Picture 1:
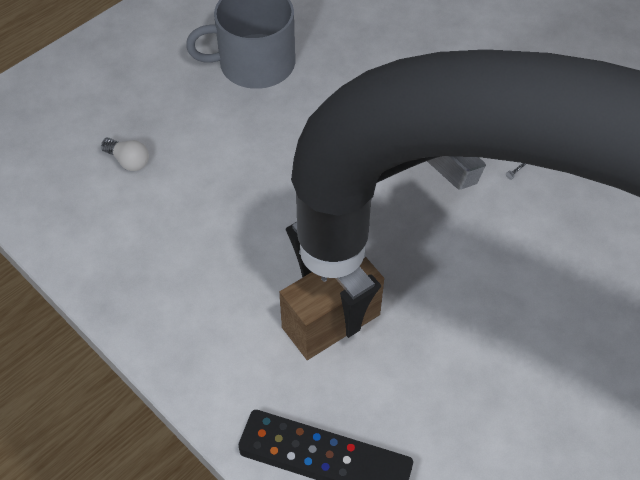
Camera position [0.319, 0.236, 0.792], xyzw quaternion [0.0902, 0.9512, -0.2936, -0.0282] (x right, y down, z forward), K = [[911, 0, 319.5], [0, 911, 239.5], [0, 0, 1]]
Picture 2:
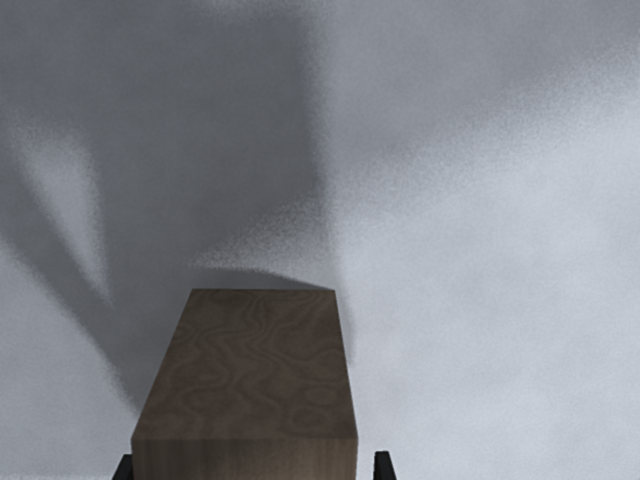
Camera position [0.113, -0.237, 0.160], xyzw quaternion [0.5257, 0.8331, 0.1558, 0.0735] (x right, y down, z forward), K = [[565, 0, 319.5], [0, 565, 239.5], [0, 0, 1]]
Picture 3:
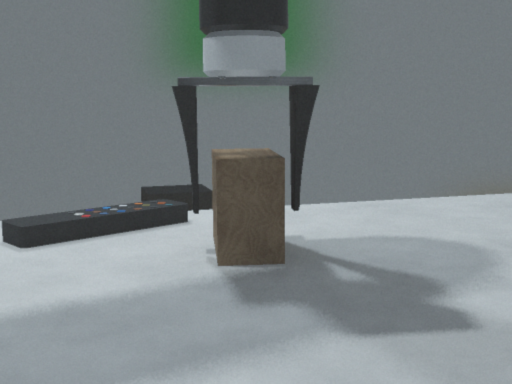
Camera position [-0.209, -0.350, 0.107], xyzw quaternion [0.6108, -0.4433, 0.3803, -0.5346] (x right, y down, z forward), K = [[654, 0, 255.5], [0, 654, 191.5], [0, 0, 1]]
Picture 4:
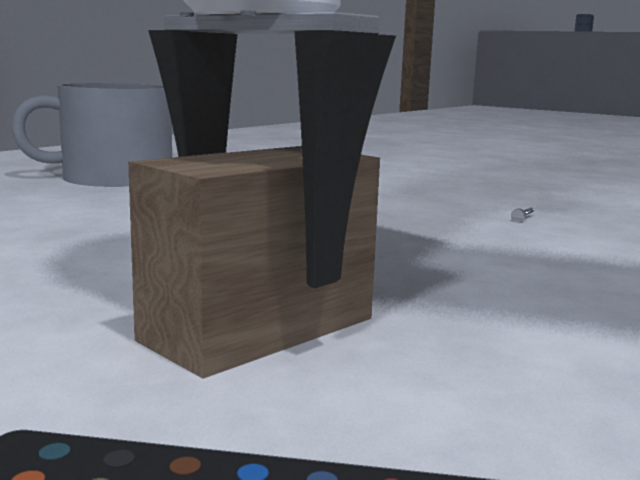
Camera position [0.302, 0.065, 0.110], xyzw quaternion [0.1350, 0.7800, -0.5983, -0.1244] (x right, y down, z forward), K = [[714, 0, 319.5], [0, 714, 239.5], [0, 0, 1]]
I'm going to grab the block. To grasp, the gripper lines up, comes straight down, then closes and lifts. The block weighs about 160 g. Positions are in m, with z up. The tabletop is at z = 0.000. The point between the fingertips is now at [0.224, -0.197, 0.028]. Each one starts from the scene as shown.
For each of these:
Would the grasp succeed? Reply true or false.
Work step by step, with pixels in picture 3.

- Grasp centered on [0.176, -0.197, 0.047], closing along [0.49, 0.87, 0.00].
Open fingertips: [189, 189] and [256, 200]
Their height above the table: 0.047 m
Way in: clear.
The fingers overlap it by 0.023 m from their tips.
They meet a corner or a slope.
That's too steep for friction to hold.
Answer: false

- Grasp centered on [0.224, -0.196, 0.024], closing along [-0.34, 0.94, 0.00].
Open fingertips: [197, 217] and [291, 216]
Their height above the table: 0.024 m
Way in: clear.
The fingers overlap it by 0.045 m from their tips.
Width at the pads: 0.045 m
Once gripped, the pads press on it head-on.
Weight: about 160 g
Center of mass: [245, 202], 0.001 m horizontally from the middle of where it's gripped
The pads can hold that.
Answer: true

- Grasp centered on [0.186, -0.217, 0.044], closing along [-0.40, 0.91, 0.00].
Open fingertips: [204, 198] and [307, 196]
Their height above the table: 0.044 m
Way in: clear.
The fingers overlap it by 0.025 m from their tips.
Width at the pads: 0.043 m
Once gripped, the pads press on it head-on.
Weight: about 160 g
Center of mass: [245, 202], 0.042 m horizontally from the middle of where it's gripped
The pads can hold that.
Answer: true

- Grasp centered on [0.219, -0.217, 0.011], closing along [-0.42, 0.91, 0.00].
Open fingertips: [223, 238] and [318, 235]
Their height above the table: 0.011 m
Way in: a finger hits the block at [221, 155].
Answer: false

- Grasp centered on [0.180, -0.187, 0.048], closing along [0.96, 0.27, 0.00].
Open fingertips: [202, 199] and [214, 185]
Their height above the table: 0.048 m
Way in: a finger hits the block at [222, 154].
Answer: false
